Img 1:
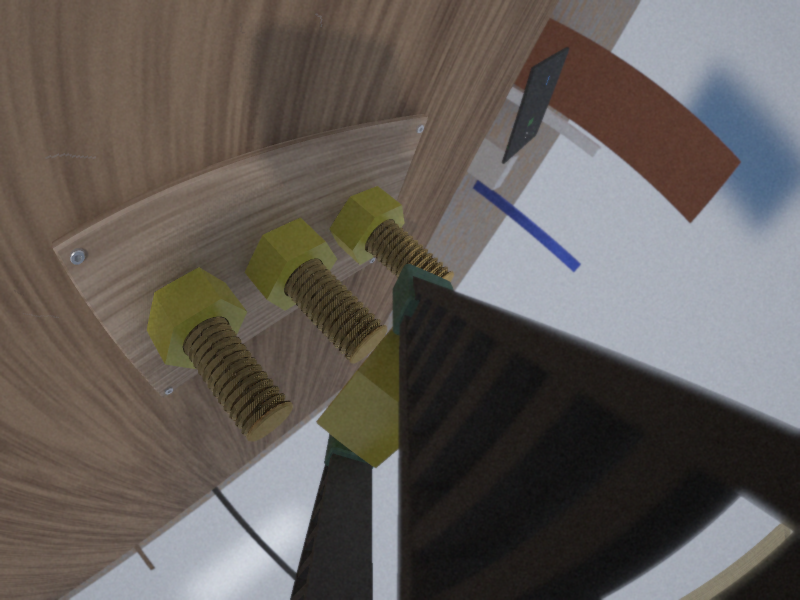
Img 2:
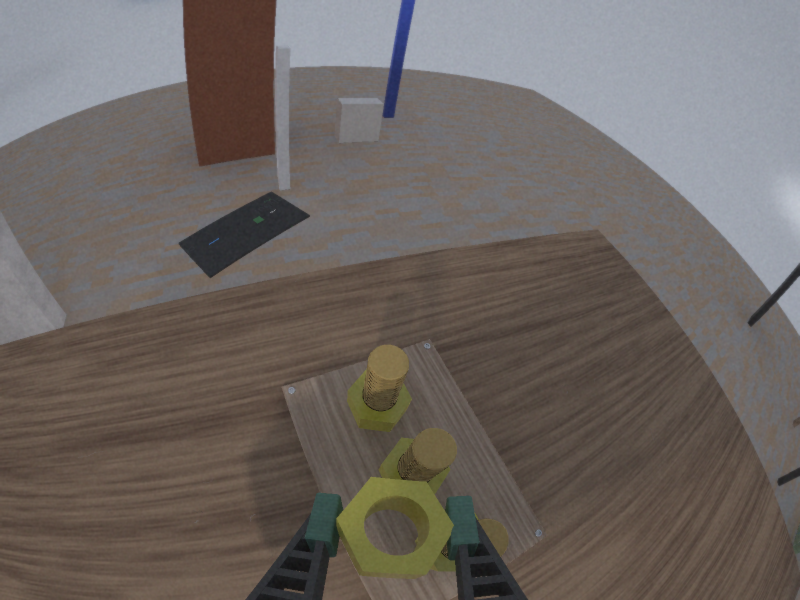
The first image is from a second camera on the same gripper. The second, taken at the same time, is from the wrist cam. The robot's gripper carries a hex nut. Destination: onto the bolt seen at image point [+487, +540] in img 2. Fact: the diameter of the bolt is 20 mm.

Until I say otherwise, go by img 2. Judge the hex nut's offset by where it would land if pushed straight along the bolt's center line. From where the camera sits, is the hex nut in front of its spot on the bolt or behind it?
in front
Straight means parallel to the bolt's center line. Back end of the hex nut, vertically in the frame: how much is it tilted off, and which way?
12°, up
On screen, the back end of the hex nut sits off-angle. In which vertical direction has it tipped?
Up
